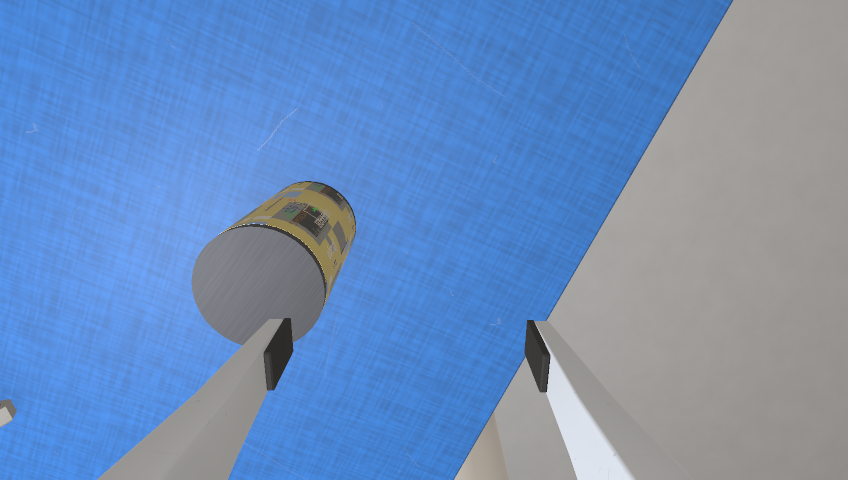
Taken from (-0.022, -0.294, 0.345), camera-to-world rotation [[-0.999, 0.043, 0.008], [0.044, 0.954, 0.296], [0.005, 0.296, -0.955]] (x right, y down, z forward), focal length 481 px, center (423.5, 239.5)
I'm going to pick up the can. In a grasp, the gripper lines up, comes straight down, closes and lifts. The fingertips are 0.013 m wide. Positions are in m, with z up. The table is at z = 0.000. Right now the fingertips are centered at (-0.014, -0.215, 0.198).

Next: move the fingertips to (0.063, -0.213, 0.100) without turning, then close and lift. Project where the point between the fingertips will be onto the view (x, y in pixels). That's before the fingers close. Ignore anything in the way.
(270, 255)

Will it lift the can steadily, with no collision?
Yes

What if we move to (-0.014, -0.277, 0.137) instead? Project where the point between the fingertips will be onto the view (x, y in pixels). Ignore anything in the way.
(404, 133)
